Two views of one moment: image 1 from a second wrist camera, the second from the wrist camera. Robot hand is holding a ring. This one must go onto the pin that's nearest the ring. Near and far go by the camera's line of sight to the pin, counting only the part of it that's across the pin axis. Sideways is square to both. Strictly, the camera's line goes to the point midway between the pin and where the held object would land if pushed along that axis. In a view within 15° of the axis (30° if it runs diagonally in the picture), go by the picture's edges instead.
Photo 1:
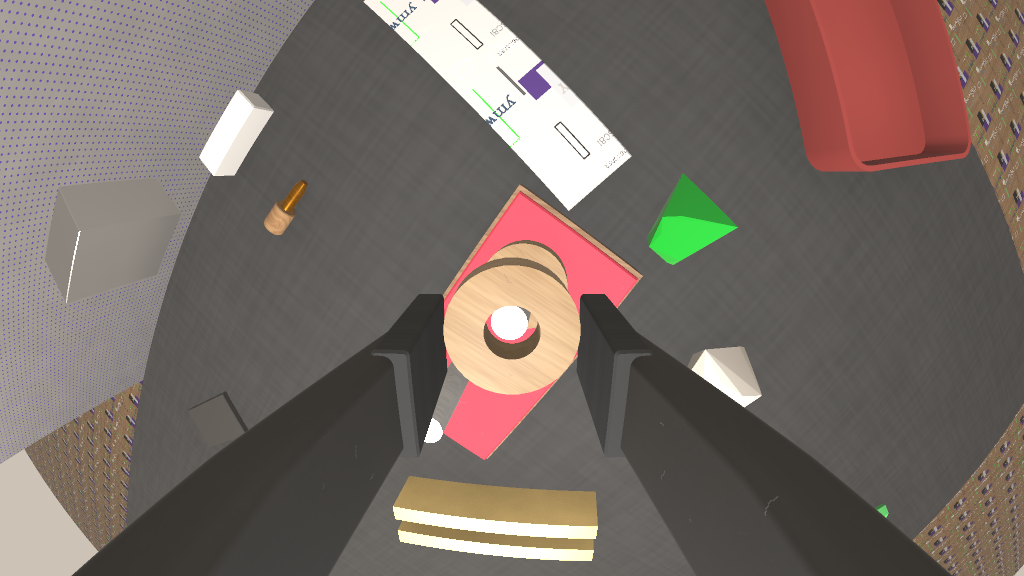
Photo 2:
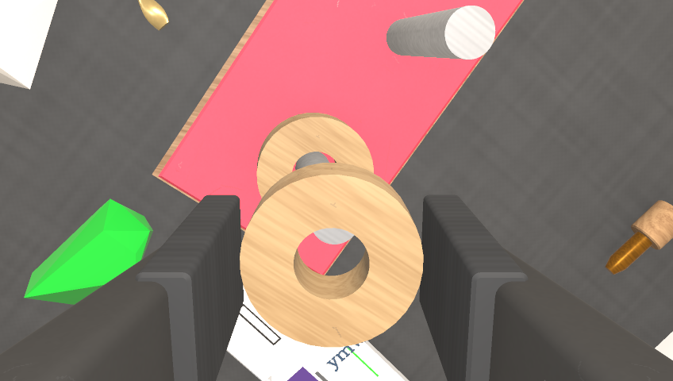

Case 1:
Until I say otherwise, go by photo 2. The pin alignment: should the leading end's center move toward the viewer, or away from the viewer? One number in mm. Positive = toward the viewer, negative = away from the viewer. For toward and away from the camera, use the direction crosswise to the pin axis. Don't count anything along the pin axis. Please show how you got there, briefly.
Photo 2: leading end at [331, 243], pin at [335, 220]
Photo 1: leading end at [512, 319], pin at [509, 322]
Let g be the gap along the axis, d the offset away from photo 2's camera, and s the offset to the right in photo 2
s ≈ -2.6 mm
In photo 2 it looks 4.1 mm out along the axis: 0.32 g + 0.95 d + 0.03 s = 4.1
In photo 1 it looks -1.2 mm out along the axis: 0.33 g - 0.71 d + 0.63 s = -1.2
Solving: g = 6.3 mm, d = 2.3 mm
Answer: +2.3
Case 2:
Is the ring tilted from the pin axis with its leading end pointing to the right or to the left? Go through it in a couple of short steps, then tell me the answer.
Leading end at [331, 243]
10 mm back along its center line: [331, 260]
If it were straight, that would be at [337, 260]
The difference has a component of 5.8 px to the left
At about 5.19 px/mm, that's 5.8 / 5.19 = 1.1 mm
Its tail end leans asin(1.1 / 10) = 6° that way, so its leading end points to the right
Answer: Right
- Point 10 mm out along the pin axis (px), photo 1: [504, 333]
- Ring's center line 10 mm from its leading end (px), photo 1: [512, 331]
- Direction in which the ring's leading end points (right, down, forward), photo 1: [0.00, -0.24, 0.97]
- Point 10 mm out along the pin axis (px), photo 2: [341, 235]
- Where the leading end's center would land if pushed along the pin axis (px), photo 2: [328, 234]
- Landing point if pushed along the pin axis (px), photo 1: [514, 312]
